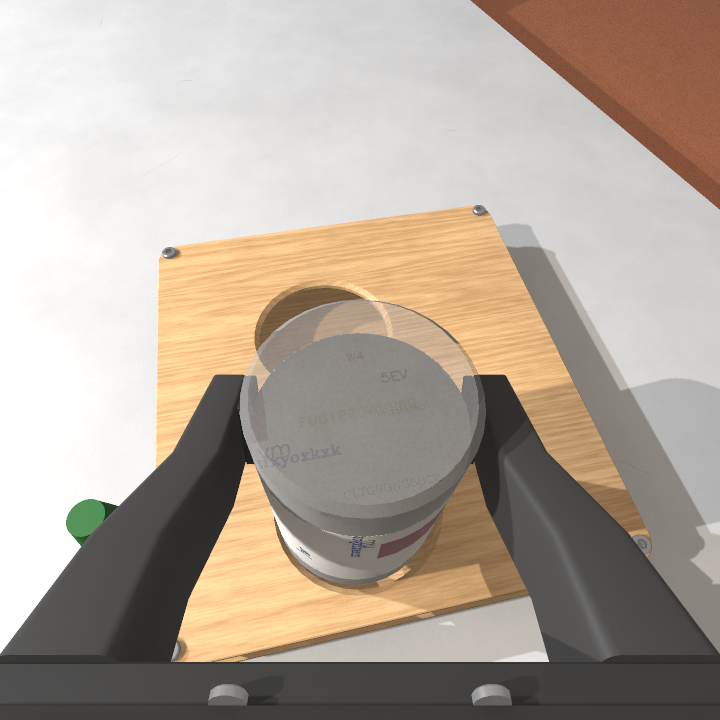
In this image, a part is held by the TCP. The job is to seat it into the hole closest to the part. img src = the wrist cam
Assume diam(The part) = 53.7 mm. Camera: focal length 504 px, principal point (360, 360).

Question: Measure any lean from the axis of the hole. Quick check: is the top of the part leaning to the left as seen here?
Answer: No.
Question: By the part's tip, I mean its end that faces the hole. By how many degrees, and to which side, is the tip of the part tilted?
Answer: 2° to the left
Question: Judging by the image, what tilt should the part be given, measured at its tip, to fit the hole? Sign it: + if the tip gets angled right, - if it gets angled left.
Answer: 2°
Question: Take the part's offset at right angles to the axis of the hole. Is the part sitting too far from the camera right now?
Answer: No
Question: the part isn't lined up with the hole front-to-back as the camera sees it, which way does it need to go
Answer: back, away from the camera
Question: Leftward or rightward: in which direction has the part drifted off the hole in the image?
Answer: Leftward
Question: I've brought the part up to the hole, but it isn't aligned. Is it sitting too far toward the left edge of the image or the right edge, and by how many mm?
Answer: The left edge, 1.6 mm
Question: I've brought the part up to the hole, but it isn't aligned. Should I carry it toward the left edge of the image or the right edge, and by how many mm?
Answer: The right edge, 1.6 mm
